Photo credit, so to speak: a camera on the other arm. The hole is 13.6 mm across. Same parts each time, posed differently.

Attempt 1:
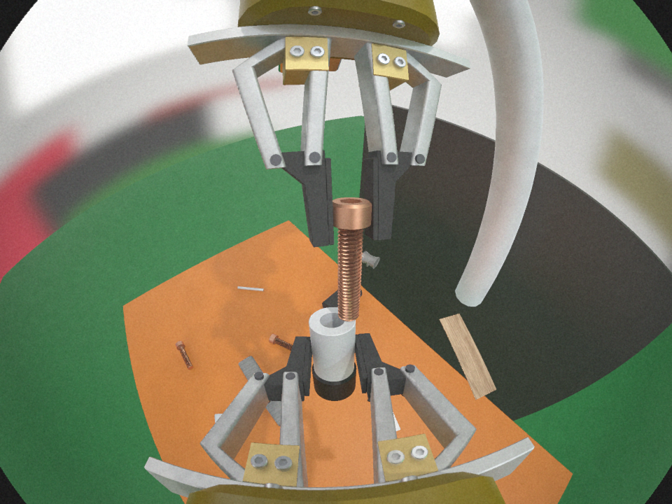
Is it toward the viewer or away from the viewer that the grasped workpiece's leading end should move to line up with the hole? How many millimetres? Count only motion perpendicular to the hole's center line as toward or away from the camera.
Toward, 3.6 mm
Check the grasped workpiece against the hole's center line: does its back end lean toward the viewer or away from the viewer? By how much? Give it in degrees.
Toward, 2°
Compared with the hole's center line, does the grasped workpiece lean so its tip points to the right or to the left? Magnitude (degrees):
Left, 1°
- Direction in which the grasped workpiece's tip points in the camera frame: [0.01, 0.90, 0.44]

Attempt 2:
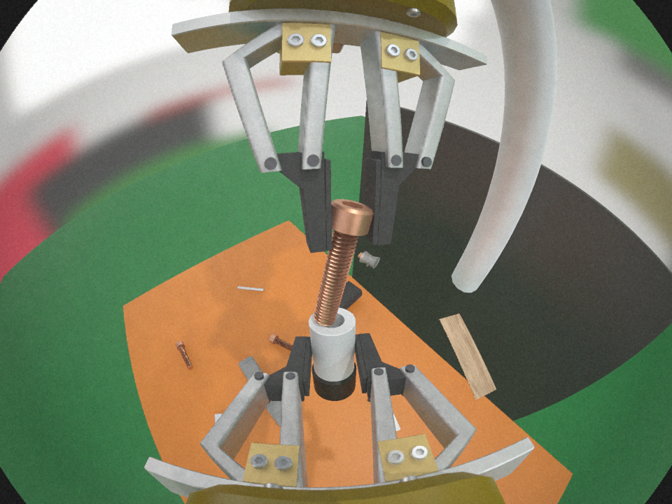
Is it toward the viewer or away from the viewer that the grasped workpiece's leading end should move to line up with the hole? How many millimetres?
Away, 0.9 mm
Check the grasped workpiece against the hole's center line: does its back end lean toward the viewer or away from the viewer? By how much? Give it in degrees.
Toward, 4°
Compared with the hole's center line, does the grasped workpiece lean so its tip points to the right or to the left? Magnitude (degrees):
Left, 13°
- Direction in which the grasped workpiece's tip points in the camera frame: [-0.21, 0.87, 0.44]

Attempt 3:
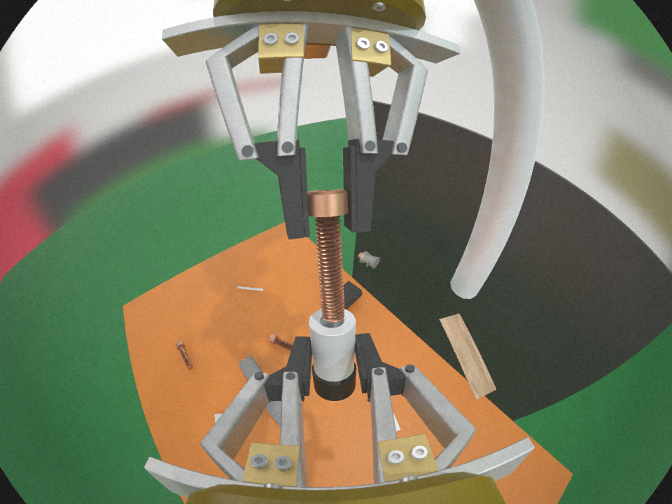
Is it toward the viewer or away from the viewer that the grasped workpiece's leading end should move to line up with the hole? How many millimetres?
Away, 4.3 mm
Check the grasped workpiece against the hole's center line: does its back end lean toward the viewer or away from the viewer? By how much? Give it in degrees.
Away, 5°
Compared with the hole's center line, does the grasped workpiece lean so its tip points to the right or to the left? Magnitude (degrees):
Right, 1°
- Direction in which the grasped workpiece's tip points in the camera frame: [0.05, 0.95, 0.32]

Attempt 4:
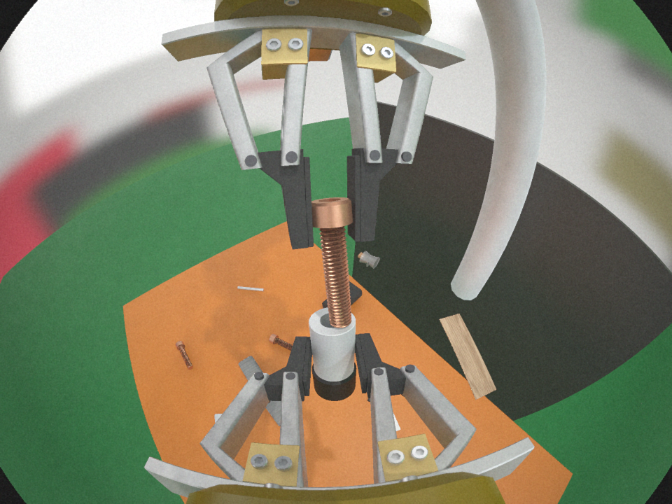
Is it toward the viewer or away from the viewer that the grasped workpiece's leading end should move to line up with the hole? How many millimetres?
Away, 3.6 mm
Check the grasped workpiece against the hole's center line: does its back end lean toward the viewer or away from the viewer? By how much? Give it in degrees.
Away, 2°
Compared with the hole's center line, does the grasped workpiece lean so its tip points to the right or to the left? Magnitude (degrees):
Right, 3°
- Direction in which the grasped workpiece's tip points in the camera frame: [0.08, 0.93, 0.36]

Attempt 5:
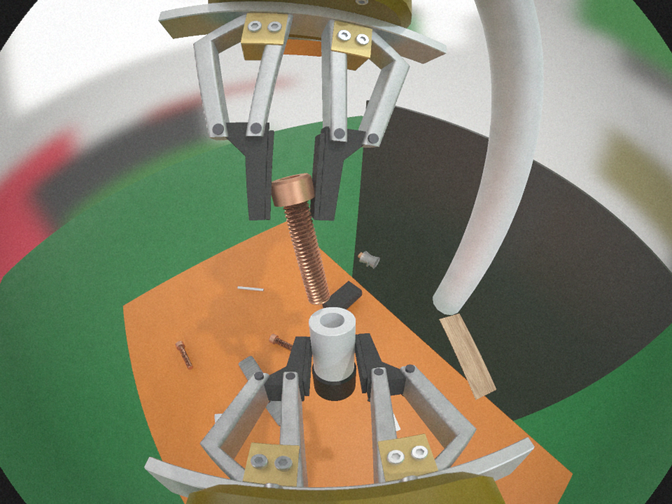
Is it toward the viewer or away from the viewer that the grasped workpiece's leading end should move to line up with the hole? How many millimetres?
Toward, 2.6 mm
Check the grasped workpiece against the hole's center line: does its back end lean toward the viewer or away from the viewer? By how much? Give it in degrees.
Toward, 2°
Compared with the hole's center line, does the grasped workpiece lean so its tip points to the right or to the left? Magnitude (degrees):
Right, 9°
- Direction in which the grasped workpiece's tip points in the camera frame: [0.18, 0.88, 0.44]

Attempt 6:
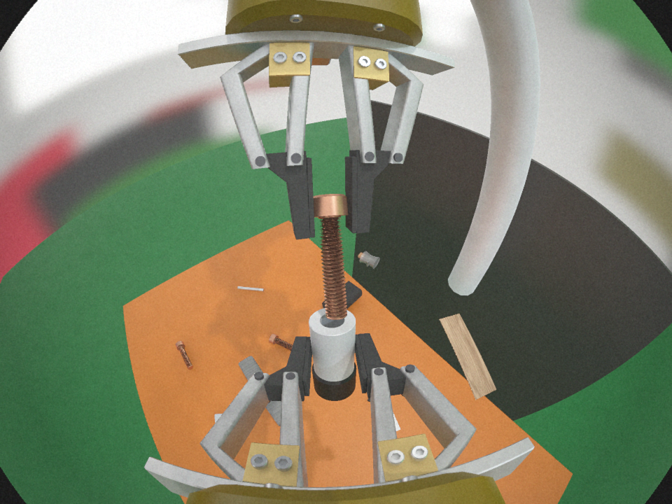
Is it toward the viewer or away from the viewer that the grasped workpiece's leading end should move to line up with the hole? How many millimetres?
Toward, 0.2 mm
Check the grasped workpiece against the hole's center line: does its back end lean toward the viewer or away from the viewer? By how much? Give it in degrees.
Away, 15°
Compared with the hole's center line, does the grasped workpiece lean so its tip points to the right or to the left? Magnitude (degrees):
Right, 2°
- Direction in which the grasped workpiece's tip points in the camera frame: [0.07, 0.99, 0.15]

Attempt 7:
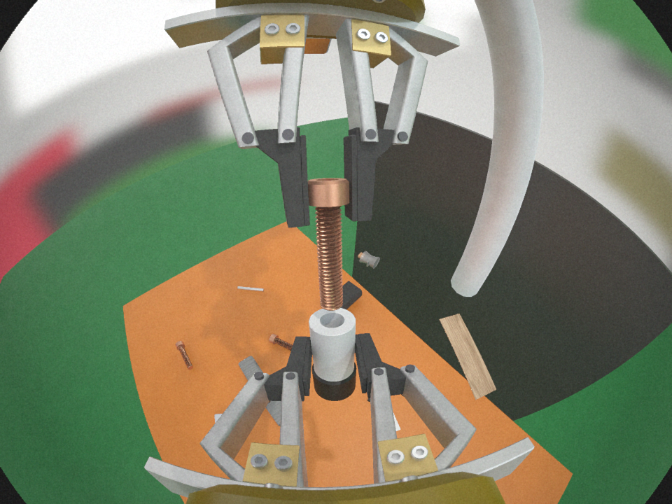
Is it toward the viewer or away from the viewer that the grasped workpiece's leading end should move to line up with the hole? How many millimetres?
0.0 mm
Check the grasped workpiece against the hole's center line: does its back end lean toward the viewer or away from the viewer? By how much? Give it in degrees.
0°
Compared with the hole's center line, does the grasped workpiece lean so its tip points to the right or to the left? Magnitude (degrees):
0°
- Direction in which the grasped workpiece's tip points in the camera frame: [0.02, 0.92, 0.40]

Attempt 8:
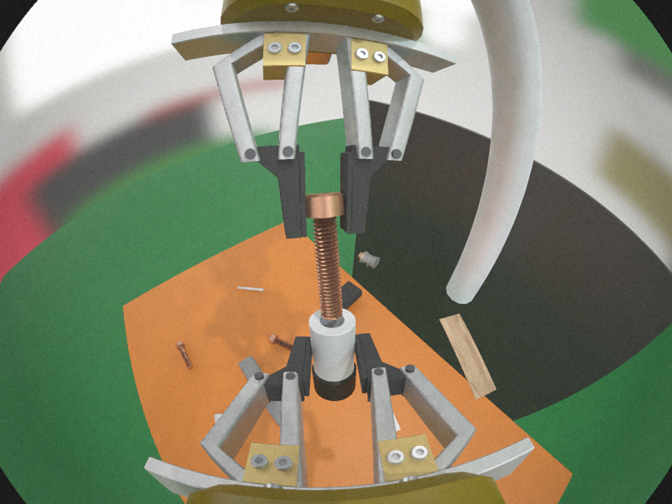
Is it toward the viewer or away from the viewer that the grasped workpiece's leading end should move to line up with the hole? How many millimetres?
Away, 0.4 mm
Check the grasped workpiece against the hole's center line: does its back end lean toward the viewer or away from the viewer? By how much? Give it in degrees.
Away, 7°
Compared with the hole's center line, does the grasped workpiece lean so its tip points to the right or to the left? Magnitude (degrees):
Right, 2°
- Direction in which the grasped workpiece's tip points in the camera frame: [0.06, 0.96, 0.29]
